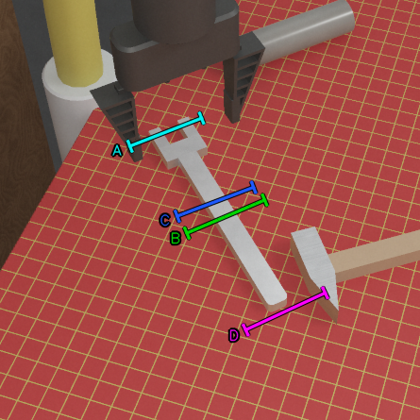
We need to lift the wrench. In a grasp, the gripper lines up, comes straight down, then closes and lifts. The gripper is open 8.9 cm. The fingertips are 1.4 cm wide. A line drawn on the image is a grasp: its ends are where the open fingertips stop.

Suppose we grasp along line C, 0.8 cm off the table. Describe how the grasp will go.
It's held firmly, and lifts cleanly.
